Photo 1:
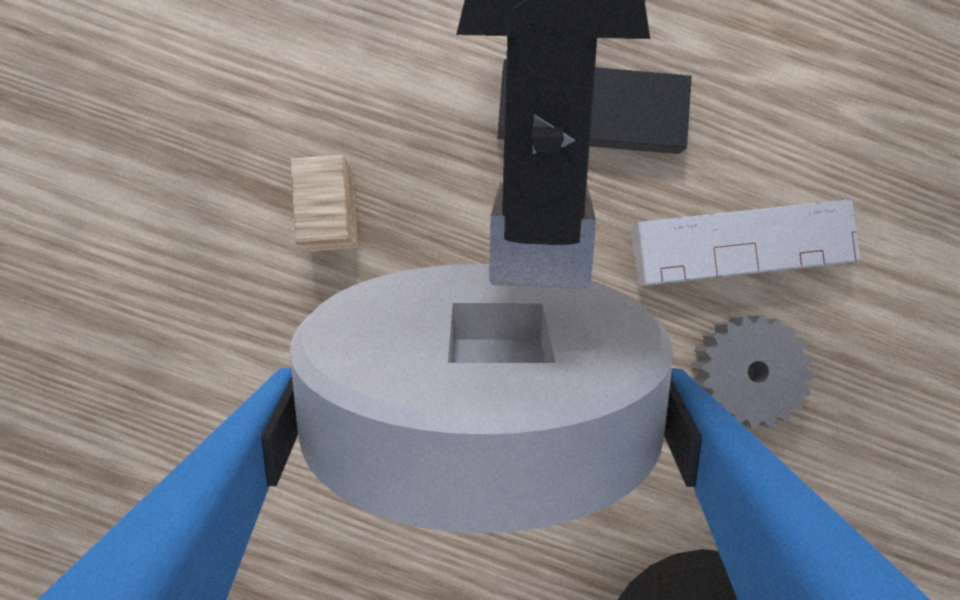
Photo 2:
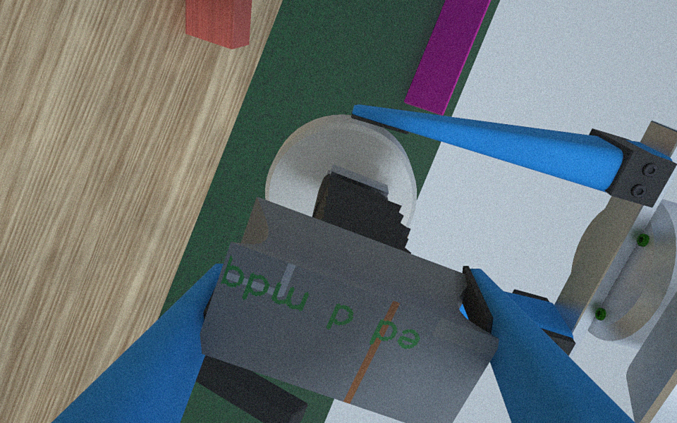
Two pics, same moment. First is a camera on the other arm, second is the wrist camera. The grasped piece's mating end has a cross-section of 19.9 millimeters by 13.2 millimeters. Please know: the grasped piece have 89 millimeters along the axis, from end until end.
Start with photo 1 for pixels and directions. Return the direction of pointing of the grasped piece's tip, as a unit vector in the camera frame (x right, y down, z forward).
[-0.02, 0.93, 0.36]

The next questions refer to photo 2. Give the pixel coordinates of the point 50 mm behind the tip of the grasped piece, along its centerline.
[350, 254]

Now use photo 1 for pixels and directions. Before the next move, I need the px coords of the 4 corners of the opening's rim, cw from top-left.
[452, 303], [542, 303], [555, 363], [447, 362]

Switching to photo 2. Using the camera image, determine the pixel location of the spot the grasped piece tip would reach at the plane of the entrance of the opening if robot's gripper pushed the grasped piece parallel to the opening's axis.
[353, 181]

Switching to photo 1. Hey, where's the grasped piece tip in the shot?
[539, 264]

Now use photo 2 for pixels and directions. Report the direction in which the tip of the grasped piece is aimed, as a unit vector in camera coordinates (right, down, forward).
[0.04, -0.36, 0.93]

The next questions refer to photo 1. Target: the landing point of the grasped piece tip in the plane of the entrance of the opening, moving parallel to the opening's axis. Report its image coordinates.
[537, 329]

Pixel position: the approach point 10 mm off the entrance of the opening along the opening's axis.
[500, 266]

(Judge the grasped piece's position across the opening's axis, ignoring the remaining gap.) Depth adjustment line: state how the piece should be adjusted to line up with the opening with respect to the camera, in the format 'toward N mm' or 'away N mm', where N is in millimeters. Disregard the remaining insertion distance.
toward 1 mm

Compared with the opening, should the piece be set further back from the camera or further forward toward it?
Further forward

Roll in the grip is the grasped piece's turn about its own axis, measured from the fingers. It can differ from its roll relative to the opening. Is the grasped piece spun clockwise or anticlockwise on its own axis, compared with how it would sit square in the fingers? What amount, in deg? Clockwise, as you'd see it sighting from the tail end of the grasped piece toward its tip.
Clockwise, 20 degrees

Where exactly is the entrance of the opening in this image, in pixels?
[499, 330]

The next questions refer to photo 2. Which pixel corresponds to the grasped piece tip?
[353, 190]

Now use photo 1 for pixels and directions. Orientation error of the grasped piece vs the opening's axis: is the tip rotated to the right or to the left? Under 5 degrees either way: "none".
none

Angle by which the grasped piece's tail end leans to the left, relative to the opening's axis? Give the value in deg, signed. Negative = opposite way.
-1

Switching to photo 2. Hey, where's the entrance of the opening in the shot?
[350, 195]

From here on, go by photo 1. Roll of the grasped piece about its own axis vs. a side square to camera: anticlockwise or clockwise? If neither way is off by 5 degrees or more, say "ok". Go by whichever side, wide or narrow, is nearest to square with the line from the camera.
ok

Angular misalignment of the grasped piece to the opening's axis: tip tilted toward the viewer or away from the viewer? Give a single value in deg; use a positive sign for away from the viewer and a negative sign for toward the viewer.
-1

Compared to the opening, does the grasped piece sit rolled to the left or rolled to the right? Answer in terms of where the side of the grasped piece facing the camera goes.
Left

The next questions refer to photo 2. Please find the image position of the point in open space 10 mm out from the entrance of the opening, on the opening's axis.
[350, 205]

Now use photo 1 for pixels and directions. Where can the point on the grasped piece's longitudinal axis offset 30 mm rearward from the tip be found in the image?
[551, 41]
